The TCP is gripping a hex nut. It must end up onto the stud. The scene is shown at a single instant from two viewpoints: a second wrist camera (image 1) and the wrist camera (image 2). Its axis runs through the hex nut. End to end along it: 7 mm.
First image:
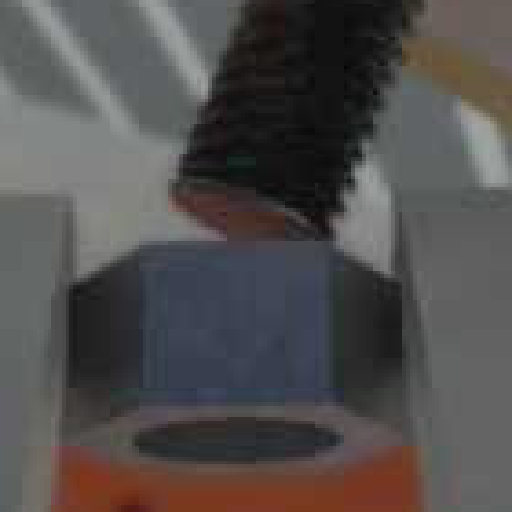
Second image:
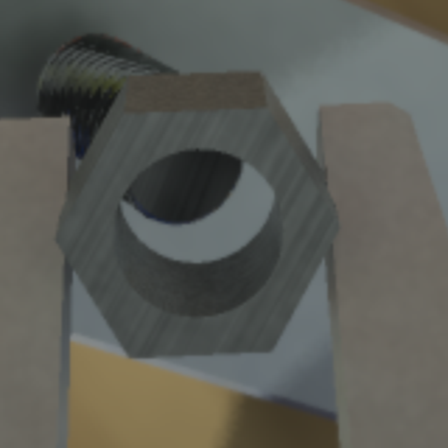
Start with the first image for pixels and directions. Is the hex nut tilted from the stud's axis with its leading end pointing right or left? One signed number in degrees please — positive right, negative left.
-21

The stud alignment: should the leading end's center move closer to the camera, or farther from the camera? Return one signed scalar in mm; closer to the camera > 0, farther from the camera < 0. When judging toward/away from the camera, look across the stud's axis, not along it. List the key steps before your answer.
The first image: leading end at (234, 283), stud at (246, 225)
The second image: leading end at (197, 185), stud at (186, 158)
Let g be the gap along the axis, d the offset away from the first image's camera, and s the offset to the right in the first image
s ≈ 0.4 mm
In the first image it looks 2.5 mm out along the axis: 0.97 g + 0.25 d = 2.5
In the second image it looks 0.8 mm across the axis (down is positive): -0.83 d + 0.56 s = 0.8
Solving: g = 2.8 mm, d = -0.7 mm
=> -0.7

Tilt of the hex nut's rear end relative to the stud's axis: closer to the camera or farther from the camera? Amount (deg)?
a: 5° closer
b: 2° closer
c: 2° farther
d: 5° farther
a
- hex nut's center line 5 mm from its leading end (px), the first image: (235, 399)
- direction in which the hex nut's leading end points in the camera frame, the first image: [-0.01, -0.91, 0.42]
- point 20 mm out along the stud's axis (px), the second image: (348, 272)
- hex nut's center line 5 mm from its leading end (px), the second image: (198, 219)
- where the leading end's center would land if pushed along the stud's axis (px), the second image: (179, 171)
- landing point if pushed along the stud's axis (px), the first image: (257, 225)

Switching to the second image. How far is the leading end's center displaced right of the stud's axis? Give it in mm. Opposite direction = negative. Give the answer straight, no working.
-0.5
